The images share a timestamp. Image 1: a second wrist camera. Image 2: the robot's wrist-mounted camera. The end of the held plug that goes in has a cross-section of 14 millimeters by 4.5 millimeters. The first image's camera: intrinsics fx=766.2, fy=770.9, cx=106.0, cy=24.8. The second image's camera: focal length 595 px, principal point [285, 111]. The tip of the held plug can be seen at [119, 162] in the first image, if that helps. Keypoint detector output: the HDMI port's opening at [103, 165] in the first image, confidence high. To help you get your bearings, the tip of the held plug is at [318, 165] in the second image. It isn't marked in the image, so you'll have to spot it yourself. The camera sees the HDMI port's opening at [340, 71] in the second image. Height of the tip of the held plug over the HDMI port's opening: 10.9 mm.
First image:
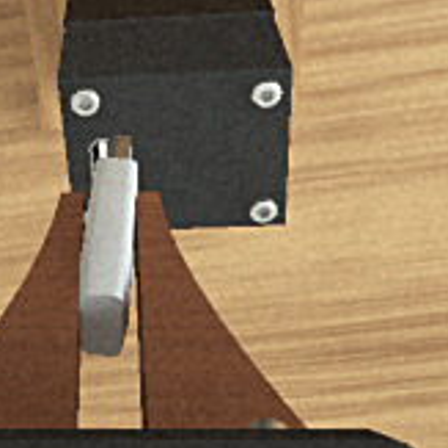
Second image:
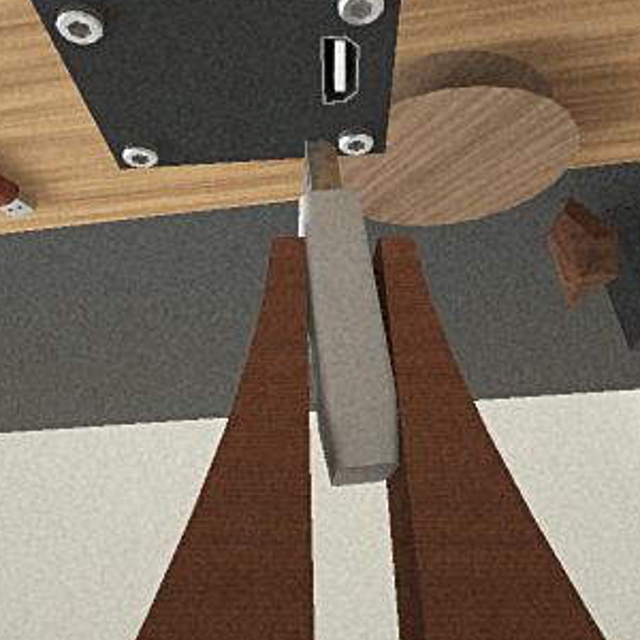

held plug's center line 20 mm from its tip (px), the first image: [111, 231]
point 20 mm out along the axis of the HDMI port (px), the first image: [101, 228]
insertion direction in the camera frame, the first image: [0.02, -0.46, 0.89]
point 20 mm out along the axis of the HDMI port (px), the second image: [352, 183]
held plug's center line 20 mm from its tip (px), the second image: [336, 290]
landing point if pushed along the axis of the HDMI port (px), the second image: [314, 110]
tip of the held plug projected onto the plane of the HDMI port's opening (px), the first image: [119, 130]
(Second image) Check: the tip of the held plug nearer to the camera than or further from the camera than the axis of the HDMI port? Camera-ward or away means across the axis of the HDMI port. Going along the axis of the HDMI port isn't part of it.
further
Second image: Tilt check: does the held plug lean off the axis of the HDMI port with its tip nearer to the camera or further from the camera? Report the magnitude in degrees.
0.0°
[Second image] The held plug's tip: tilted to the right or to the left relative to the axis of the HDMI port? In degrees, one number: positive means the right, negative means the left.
-3.5
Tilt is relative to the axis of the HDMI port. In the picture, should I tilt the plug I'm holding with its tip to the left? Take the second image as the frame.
No
